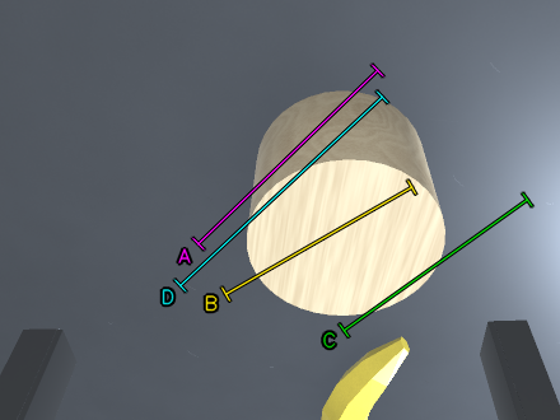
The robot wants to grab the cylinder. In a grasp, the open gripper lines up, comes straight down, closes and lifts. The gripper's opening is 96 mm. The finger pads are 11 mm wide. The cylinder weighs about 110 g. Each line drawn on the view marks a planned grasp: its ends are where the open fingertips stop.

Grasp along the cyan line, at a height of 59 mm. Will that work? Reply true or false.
false
